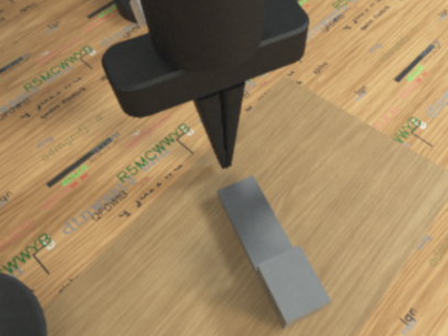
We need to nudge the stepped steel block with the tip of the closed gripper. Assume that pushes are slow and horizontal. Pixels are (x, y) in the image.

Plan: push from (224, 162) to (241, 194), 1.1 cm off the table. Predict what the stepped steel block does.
It slides along with almost no turn.
